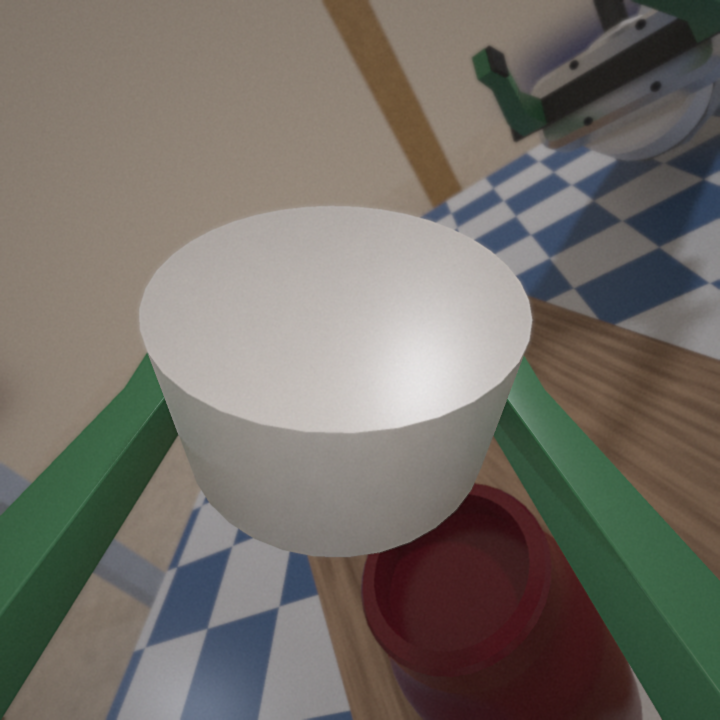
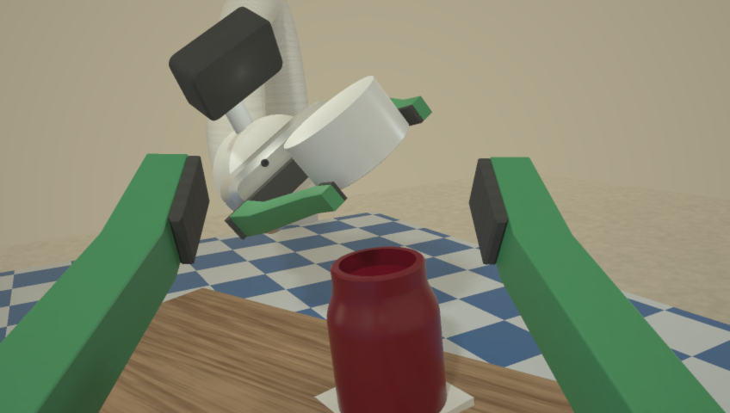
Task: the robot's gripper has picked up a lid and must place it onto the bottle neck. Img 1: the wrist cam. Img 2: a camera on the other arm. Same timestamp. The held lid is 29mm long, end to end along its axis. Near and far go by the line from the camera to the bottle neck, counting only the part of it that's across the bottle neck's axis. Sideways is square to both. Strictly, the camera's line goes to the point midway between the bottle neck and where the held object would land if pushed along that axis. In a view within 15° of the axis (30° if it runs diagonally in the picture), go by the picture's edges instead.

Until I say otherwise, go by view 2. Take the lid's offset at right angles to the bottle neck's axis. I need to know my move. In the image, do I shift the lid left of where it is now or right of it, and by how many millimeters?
Right of it, 1.0 mm

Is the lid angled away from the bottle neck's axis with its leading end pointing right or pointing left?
Right

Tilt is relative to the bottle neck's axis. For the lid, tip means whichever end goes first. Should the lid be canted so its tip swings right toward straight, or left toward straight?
Left

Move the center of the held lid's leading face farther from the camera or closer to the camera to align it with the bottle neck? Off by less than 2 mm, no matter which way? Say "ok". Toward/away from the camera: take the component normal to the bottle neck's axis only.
ok

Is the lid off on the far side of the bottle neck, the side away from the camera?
Yes

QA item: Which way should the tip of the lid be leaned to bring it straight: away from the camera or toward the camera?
The tip should be leaned 8° toward the camera.
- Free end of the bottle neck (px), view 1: (446, 562)
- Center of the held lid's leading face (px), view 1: (338, 414)
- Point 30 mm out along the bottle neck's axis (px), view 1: (394, 490)
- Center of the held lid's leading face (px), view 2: (364, 157)
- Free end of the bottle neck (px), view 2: (377, 261)
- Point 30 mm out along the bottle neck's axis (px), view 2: (371, 206)
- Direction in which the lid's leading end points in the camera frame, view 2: [0.60, 0.74, 0.31]
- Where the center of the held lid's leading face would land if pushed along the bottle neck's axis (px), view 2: (375, 261)
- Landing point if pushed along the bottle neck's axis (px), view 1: (448, 566)
